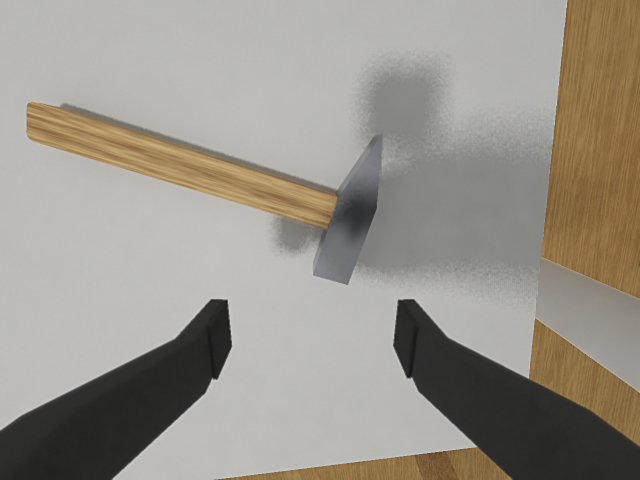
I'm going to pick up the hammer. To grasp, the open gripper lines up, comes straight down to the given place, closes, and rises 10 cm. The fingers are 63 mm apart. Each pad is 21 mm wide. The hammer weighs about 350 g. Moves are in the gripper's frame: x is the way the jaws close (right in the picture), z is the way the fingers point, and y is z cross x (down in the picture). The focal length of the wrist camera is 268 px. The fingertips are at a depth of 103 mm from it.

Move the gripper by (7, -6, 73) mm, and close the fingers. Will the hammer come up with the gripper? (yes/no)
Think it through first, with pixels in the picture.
Open fingertips: (275, 248) and (374, 249)
Their height above the table: 18 mm
Way in: clear.
The fingers overlap it by 5 mm from their tips.
Width at the pads: 31 mm
Once gripped, the pads press on it head-on.
Weight: about 350 g
Center of mass: (330, 216), 20 mm horizontally from the middle of where it's gripped
The pads can hold that.
Answer: yes

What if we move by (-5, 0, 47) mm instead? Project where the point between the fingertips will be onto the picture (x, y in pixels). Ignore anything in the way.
(305, 273)

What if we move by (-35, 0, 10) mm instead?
(229, 308)
